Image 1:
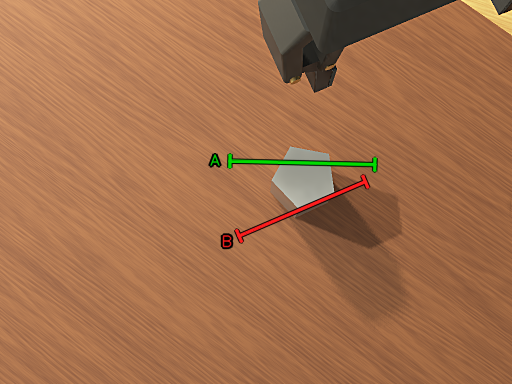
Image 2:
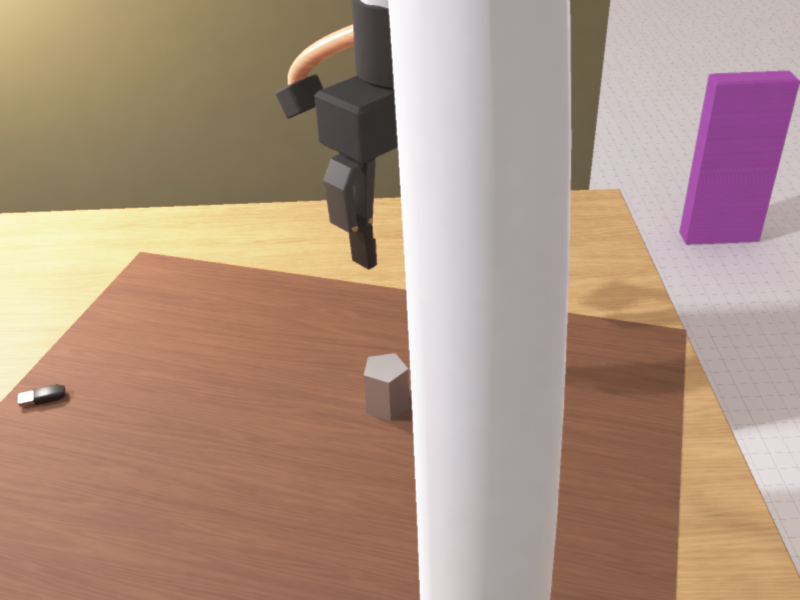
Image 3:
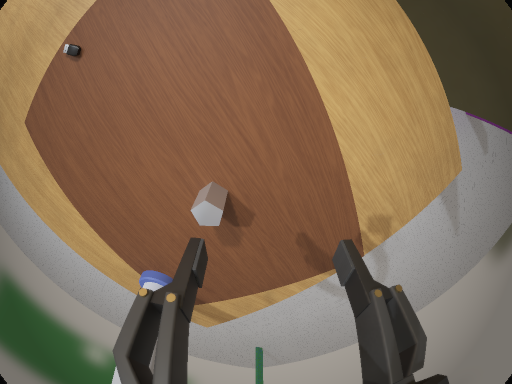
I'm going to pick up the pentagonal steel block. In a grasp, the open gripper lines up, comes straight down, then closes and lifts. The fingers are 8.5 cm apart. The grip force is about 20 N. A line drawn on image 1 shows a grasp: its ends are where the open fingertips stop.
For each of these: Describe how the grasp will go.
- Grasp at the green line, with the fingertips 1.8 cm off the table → It's held firmly, and lifts cleanly.
